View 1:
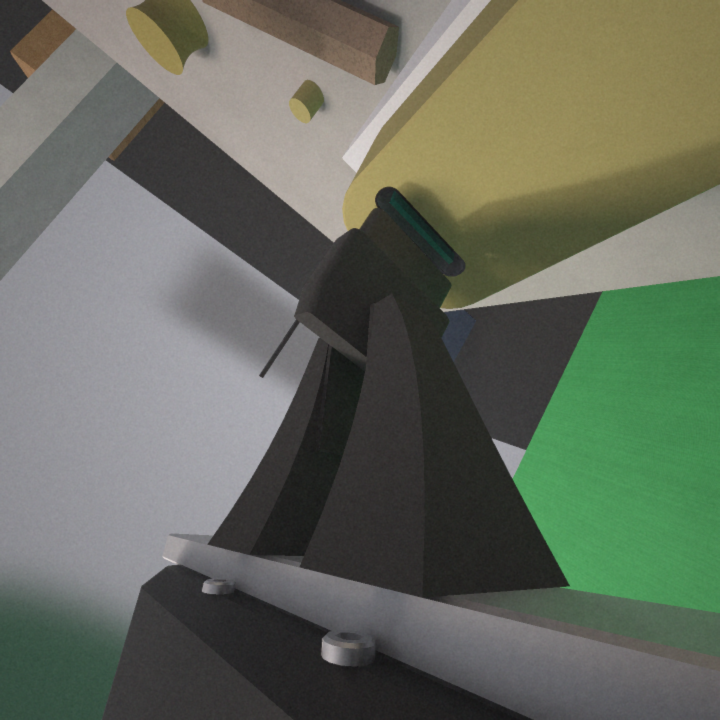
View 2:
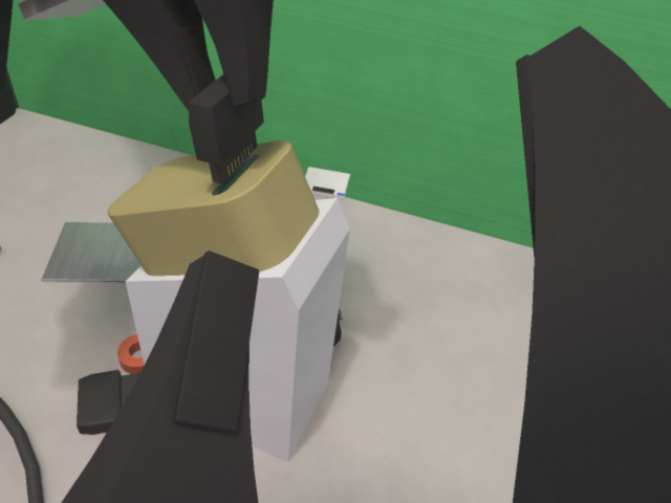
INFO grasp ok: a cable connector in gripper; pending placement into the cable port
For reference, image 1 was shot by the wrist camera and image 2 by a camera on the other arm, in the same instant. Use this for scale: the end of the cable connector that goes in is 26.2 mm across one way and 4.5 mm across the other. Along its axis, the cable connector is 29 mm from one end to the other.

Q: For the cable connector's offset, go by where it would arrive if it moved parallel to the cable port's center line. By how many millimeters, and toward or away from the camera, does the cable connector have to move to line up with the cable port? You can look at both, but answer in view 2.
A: 1 mm away from the camera.
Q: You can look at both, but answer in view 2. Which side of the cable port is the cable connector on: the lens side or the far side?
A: the lens side
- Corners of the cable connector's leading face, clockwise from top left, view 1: [368, 212], [380, 204], [455, 285], [441, 289]
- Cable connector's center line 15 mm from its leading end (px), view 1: [383, 302]
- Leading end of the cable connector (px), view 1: [413, 250]
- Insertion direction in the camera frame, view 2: [0.34, 0.79, 0.50]
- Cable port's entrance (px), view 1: [422, 235]
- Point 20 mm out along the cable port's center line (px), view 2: [211, 122]
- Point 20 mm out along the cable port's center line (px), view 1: [407, 294]
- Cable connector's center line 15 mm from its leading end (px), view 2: [229, 124]
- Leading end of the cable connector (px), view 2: [235, 162]
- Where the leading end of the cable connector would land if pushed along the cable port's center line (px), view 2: [240, 173]
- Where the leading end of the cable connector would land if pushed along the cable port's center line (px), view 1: [416, 240]
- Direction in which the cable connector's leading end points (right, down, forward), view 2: [0.02, 0.74, 0.67]
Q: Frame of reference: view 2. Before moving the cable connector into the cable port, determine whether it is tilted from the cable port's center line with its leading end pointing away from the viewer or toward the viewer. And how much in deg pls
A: 15° away
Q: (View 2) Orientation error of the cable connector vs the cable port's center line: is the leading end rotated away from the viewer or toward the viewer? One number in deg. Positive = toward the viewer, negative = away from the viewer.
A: -15
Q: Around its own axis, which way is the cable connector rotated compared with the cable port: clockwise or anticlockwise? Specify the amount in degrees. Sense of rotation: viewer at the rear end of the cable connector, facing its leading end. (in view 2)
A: 1° clockwise
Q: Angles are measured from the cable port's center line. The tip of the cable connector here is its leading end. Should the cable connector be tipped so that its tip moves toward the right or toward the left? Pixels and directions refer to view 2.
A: Its tip should move toward the right.
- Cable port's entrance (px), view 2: [236, 173]
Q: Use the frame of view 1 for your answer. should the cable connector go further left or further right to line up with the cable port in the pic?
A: further right
